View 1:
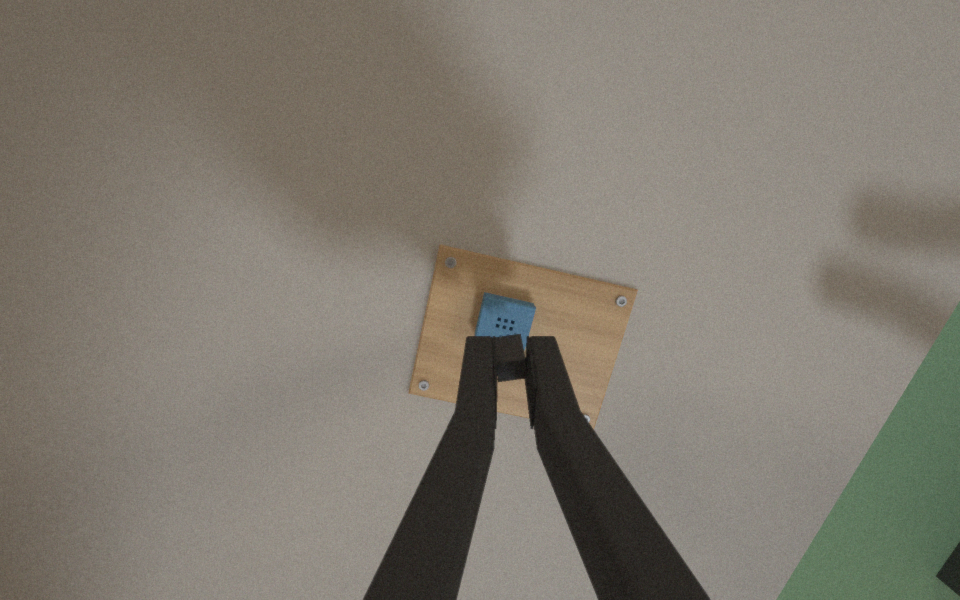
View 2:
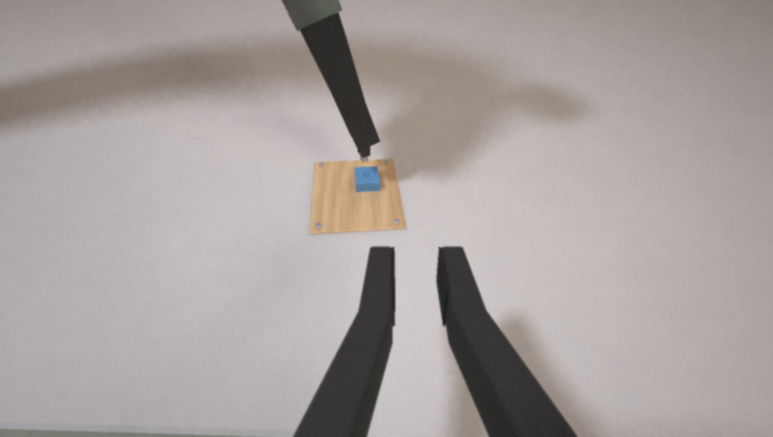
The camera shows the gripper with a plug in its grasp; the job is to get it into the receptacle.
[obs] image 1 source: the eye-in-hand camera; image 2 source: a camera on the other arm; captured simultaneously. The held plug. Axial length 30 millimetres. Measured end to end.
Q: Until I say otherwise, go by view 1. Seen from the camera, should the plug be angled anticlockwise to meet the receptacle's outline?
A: No
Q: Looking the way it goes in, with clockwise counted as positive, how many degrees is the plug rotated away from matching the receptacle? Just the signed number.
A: -22
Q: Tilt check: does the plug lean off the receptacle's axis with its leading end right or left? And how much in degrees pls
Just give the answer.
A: right, 2°
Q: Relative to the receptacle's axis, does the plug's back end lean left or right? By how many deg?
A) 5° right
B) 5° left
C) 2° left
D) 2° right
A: C
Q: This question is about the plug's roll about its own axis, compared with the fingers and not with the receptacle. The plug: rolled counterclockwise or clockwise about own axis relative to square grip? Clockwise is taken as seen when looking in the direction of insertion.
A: counterclockwise
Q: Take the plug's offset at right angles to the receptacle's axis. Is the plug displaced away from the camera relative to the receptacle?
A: Yes
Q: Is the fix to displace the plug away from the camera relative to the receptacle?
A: No
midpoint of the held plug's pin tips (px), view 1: (508, 338)
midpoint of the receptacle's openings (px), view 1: (505, 324)
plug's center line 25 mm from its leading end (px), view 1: (511, 364)
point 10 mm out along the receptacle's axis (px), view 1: (506, 332)
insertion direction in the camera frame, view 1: [-0.01, -0.23, 0.97]
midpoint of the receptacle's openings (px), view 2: (366, 174)
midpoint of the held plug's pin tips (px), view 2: (364, 161)
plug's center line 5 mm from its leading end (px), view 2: (363, 155)
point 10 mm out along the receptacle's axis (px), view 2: (366, 162)
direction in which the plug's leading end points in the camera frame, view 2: [-0.02, 0.76, 0.65]
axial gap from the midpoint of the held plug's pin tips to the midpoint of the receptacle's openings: 11.8 mm
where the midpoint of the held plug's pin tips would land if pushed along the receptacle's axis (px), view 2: (364, 175)
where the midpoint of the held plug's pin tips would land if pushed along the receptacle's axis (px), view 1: (506, 328)
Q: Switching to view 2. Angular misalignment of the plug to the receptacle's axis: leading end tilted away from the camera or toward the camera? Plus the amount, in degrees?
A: toward, 2°
